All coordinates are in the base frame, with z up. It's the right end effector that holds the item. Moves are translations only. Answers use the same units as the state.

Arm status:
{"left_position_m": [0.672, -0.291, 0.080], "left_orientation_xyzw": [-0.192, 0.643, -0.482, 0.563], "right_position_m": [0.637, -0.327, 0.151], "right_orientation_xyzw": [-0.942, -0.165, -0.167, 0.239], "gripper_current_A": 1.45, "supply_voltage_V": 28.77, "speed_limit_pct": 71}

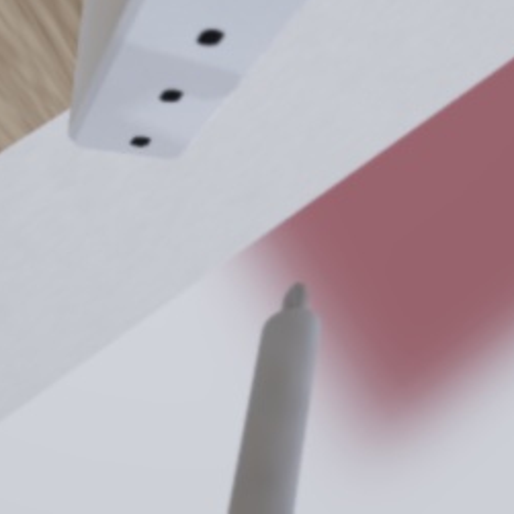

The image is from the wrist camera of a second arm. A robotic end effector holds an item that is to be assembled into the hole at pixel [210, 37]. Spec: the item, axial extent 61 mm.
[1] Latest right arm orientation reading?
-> [-0.942, -0.165, -0.167, 0.239]
